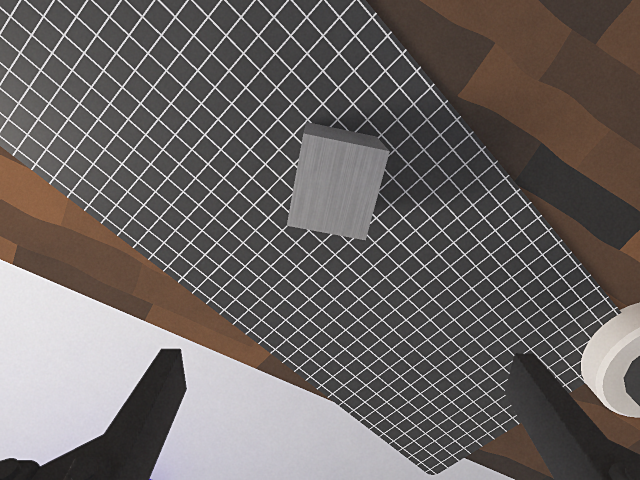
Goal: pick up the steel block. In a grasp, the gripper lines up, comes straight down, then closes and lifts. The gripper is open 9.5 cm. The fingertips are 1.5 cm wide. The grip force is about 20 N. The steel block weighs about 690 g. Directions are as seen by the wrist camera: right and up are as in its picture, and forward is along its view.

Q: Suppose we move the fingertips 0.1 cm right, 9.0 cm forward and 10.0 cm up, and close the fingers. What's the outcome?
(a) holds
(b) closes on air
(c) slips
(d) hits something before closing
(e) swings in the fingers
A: c

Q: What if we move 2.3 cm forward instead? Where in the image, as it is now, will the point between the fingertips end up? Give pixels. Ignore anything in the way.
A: (342, 349)

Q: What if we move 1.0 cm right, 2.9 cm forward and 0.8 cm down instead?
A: (368, 368)

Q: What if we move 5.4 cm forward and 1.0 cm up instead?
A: (338, 306)

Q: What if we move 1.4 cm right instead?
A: (395, 371)

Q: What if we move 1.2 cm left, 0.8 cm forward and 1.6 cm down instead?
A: (308, 415)
